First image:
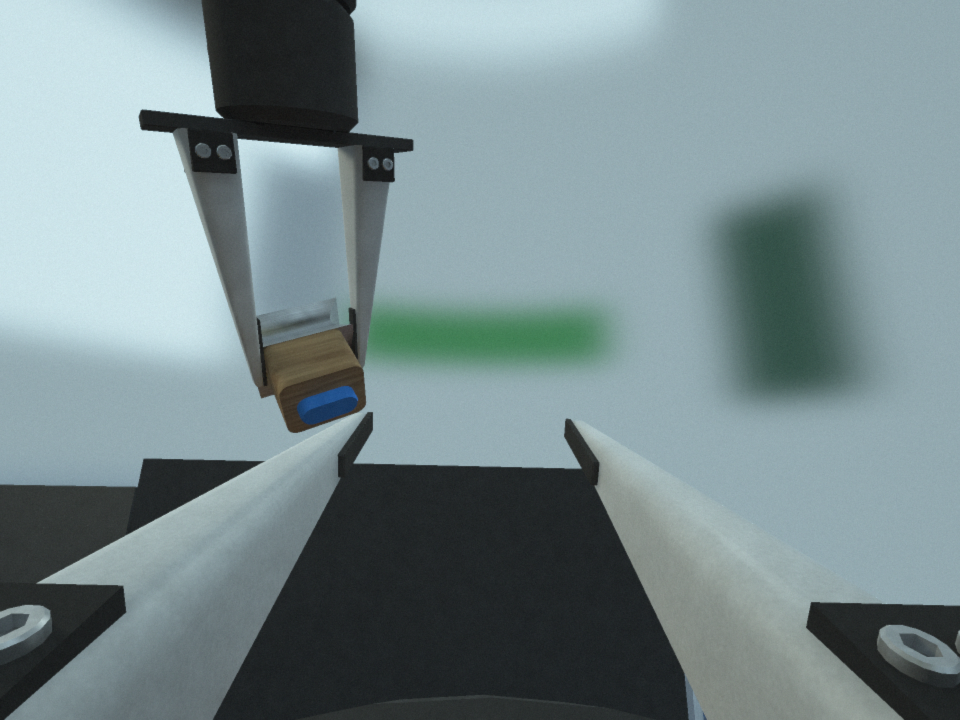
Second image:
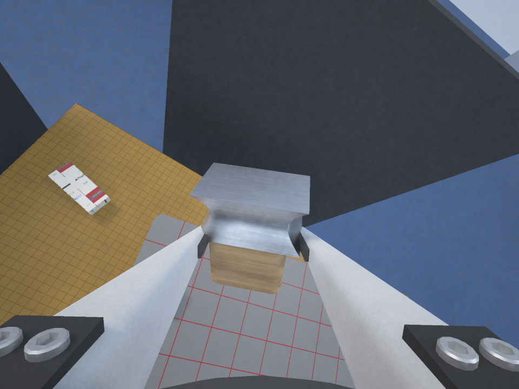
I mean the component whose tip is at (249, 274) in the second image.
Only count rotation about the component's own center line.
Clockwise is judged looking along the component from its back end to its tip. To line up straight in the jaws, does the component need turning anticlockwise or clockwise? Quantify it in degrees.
10° anticlockwise
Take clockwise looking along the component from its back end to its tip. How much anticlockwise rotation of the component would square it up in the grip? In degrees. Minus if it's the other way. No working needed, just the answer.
10
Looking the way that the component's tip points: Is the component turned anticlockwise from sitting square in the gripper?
No
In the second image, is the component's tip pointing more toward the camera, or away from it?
Away
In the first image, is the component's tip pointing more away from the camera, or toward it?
Toward
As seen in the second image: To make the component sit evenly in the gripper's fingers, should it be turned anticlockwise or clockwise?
Anticlockwise
